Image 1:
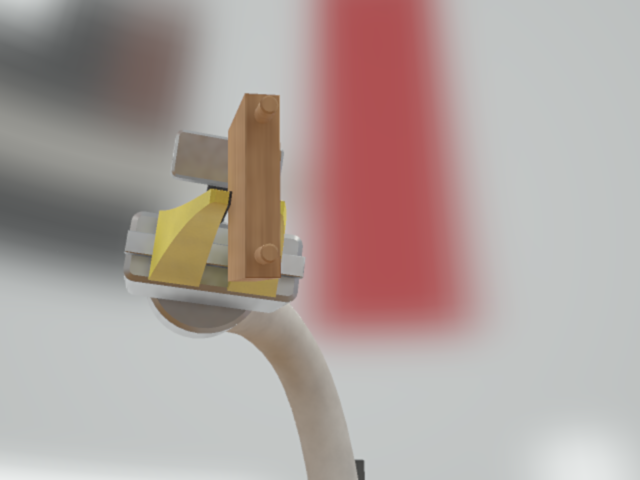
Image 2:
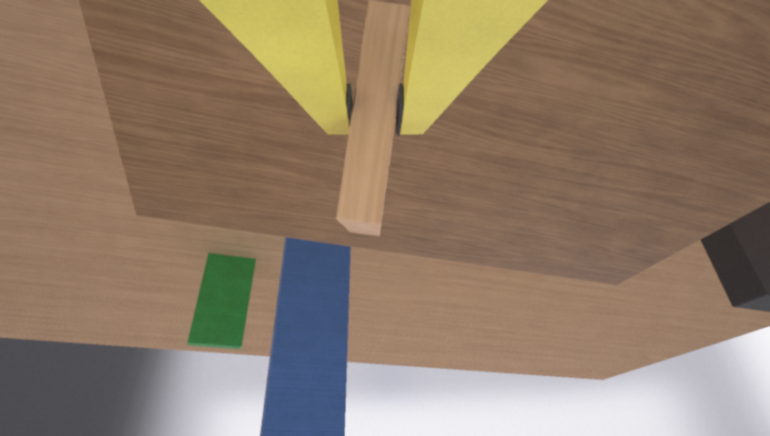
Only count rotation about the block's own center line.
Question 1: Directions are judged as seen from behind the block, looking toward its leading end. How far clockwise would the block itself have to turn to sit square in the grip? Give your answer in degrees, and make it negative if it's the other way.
-8

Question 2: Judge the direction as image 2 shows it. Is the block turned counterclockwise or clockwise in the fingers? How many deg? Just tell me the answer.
8° clockwise

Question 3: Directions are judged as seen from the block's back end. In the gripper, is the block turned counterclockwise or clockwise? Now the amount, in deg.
8° clockwise

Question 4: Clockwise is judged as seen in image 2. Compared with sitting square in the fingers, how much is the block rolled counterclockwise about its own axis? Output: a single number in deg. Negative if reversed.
-8
